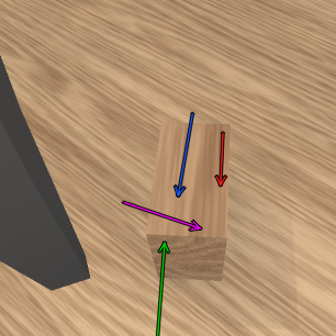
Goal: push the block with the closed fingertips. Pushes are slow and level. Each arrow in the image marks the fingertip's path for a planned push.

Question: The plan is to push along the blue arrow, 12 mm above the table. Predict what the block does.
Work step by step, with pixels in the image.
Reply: The push goes from (192, 113) to (178, 195).
In the image, it goes mostly down.
The center of mass is at (192, 204). Projected to the push's height, it's at (193, 217).
The push's line passes left of the center of mass.
Pushing down, left of the center of mass, turns it counterclockwise.
Answer: It slides, and turns counterclockwise by about 25° (seen from above).
